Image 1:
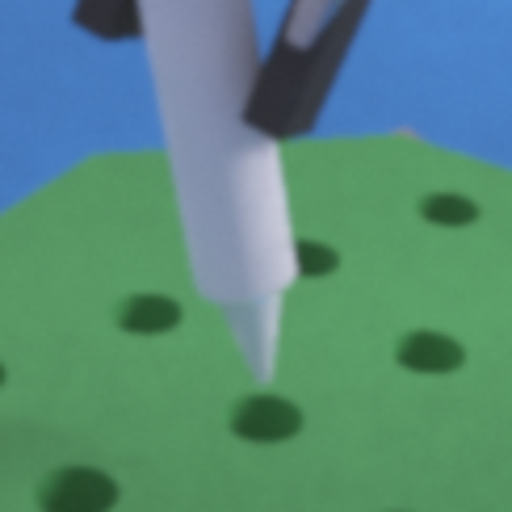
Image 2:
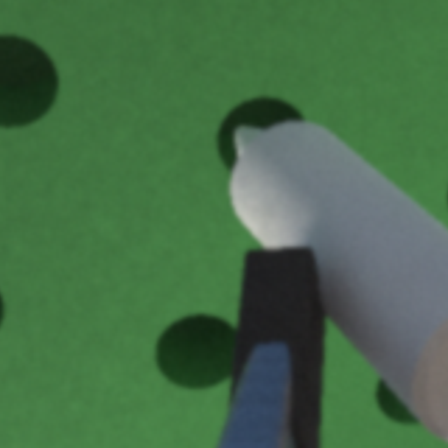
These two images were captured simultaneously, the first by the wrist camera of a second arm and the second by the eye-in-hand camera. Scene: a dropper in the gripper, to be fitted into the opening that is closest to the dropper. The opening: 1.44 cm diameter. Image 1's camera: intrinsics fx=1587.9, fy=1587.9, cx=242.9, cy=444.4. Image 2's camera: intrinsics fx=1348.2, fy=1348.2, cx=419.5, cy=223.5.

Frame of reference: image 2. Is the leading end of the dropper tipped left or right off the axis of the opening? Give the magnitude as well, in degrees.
Left, 14°
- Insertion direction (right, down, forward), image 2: [-0.21, -0.43, 0.88]
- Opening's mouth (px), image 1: (263, 417)
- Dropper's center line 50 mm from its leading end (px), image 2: (390, 276)
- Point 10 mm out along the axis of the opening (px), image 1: (266, 372)
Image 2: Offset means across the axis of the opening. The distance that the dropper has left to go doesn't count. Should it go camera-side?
No.
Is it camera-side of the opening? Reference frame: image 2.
Yes.
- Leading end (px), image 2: (242, 134)
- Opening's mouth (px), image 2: (263, 140)
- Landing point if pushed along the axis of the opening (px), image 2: (233, 98)
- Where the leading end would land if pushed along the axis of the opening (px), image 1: (259, 447)
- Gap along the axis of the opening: 15 mm
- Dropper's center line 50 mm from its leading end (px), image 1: (213, 97)
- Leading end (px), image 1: (264, 379)
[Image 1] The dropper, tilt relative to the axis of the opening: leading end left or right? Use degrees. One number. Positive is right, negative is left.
+12
